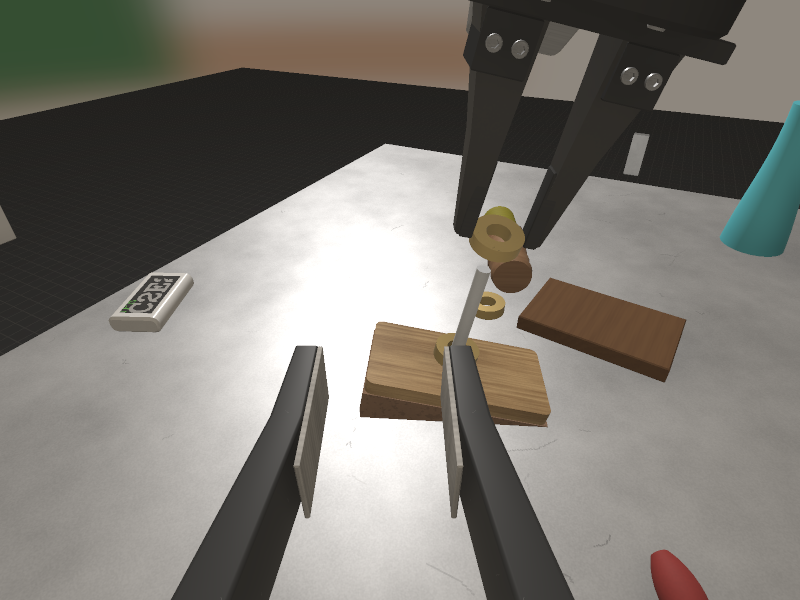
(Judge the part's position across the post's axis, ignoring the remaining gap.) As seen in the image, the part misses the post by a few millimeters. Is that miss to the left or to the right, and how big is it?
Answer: To the right, 0.7 mm
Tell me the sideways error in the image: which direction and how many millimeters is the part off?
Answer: Right, 0.7 mm
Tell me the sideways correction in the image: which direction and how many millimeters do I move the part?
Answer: Left, 0.7 mm
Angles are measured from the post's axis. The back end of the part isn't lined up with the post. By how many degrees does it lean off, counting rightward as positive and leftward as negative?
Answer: +3°
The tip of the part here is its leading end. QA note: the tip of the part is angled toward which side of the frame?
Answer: Left
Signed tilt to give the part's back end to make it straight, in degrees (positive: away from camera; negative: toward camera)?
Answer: +16°
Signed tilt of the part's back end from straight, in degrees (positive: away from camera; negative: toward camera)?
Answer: -16°
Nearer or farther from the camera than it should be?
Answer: nearer
